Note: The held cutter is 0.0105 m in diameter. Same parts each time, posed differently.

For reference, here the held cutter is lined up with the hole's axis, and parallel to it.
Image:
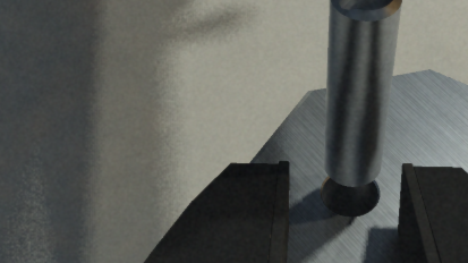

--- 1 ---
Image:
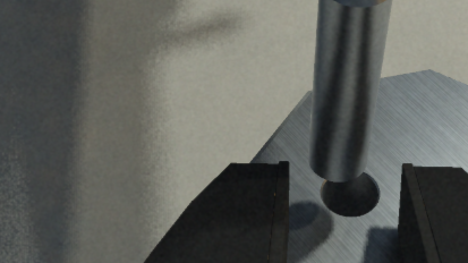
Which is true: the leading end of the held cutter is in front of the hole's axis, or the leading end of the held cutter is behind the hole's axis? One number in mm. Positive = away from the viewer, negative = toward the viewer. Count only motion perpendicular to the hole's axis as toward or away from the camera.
-2.1

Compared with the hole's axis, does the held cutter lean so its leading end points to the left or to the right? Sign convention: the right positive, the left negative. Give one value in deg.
-2

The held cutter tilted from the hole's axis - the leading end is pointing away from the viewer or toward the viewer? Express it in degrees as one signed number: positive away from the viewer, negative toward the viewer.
-1

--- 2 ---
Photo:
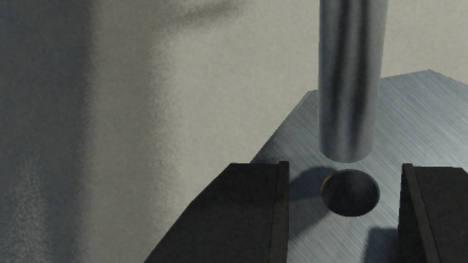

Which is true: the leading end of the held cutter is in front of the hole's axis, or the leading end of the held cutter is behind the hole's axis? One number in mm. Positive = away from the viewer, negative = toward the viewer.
5.0

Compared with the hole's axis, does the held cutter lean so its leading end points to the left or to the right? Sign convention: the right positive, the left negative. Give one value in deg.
0

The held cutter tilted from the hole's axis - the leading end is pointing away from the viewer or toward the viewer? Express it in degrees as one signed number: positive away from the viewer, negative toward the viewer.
0

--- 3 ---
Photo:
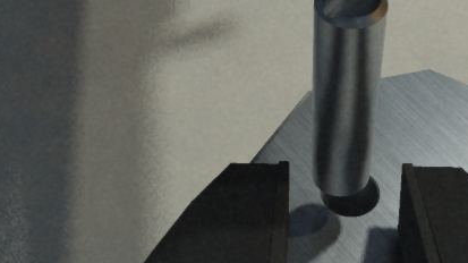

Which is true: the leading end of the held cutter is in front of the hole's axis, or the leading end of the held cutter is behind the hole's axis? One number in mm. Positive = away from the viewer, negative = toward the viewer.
-3.4

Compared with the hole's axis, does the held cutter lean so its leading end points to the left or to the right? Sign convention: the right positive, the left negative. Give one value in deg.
0

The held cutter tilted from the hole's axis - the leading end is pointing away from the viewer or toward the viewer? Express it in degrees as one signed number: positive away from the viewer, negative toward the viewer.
0

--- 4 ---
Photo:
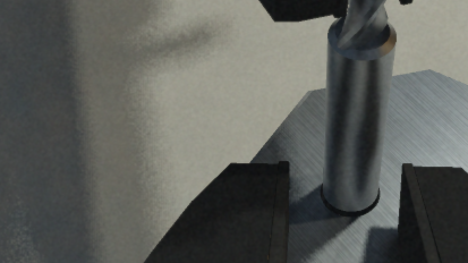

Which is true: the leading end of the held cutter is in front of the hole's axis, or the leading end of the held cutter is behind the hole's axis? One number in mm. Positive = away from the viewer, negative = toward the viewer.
0.0

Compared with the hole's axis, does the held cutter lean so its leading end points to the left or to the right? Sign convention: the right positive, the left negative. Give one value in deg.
0

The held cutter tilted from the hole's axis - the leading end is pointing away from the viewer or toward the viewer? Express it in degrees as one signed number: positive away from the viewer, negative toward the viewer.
0

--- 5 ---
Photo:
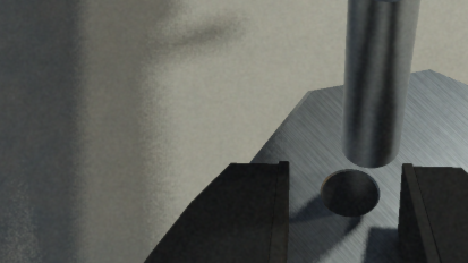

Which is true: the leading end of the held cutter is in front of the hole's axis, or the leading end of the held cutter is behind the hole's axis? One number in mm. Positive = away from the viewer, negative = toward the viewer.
1.5

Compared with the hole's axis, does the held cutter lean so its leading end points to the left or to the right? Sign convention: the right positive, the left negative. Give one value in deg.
0

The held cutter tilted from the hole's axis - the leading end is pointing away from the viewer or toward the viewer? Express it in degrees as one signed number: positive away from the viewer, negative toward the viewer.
2

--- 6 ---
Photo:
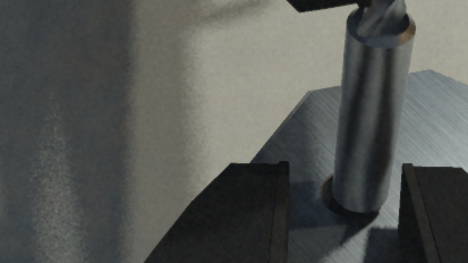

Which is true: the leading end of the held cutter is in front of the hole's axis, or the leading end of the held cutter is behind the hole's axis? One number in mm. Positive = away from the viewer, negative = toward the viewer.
-1.5

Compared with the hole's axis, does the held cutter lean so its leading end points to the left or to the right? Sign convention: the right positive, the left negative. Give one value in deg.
-1

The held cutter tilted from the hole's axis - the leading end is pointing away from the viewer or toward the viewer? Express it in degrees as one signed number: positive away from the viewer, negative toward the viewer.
-3

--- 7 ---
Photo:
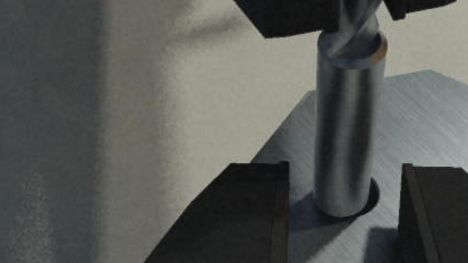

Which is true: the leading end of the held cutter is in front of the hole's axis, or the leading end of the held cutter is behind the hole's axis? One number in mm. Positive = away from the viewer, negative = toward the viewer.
-1.9

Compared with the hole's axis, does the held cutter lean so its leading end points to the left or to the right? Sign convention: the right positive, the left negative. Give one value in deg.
-1

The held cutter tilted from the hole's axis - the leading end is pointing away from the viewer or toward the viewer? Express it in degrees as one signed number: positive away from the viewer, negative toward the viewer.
1
